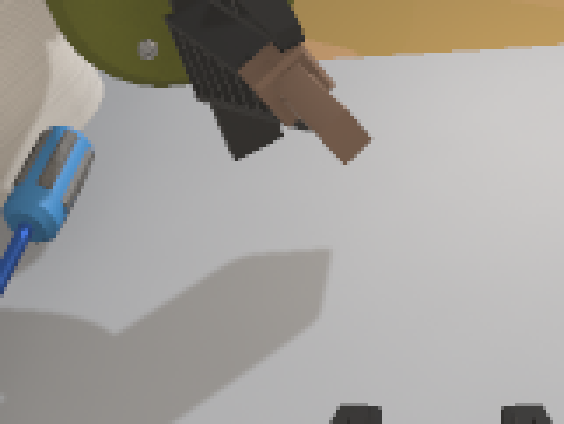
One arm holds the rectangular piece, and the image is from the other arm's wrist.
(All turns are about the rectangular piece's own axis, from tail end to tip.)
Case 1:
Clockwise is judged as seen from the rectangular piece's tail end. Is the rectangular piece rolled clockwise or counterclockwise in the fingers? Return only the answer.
clockwise
